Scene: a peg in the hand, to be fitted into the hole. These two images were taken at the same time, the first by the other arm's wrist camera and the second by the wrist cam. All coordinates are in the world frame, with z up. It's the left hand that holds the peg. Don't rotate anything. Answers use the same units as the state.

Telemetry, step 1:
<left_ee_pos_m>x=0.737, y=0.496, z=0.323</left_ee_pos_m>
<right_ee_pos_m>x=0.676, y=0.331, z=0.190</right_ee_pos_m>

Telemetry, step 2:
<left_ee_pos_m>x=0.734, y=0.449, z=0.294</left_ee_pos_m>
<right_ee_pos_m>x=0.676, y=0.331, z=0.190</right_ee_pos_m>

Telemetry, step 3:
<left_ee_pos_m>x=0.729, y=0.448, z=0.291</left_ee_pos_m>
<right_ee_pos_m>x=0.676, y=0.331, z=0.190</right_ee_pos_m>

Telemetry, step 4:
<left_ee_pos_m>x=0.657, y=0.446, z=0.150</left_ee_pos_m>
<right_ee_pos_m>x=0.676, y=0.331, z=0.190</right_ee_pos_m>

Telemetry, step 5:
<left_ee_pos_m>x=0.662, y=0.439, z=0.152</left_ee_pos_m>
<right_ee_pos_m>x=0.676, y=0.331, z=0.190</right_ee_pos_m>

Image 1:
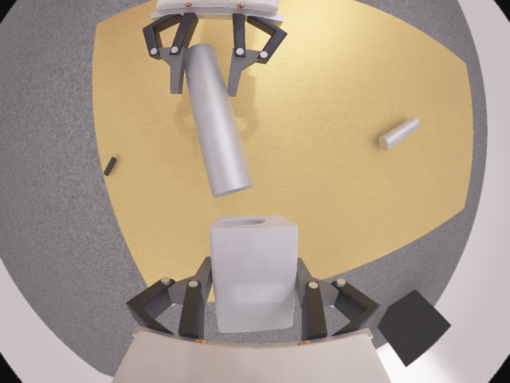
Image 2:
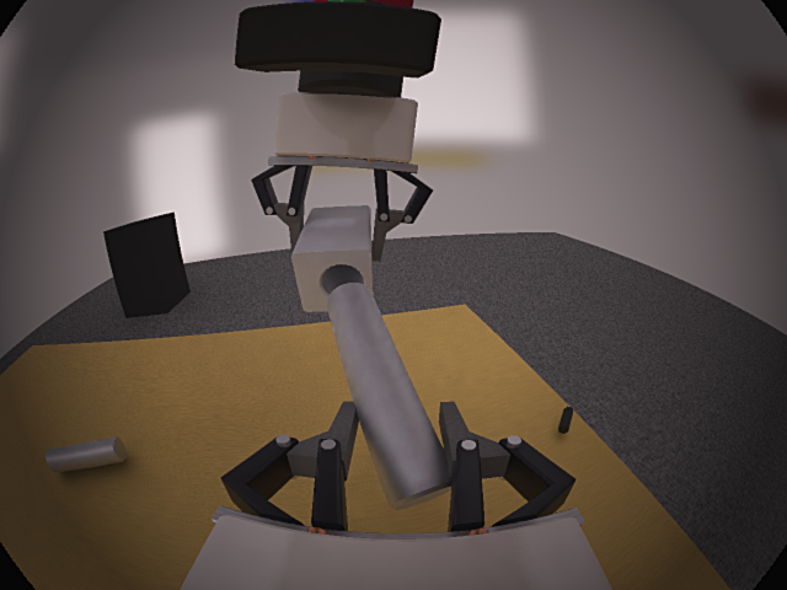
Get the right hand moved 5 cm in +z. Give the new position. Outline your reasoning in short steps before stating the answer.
Now at x=0.676, y=0.331, z=0.190
Move by x=0.000, y=0.000, z=0.050
x: 0.676 + 0.000 = 0.676
y: 0.331 + 0.000 = 0.331
z: 0.190 + 0.050 = 0.240
So: x=0.676, y=0.331, z=0.240
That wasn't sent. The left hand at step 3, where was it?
x=0.729, y=0.448, z=0.291
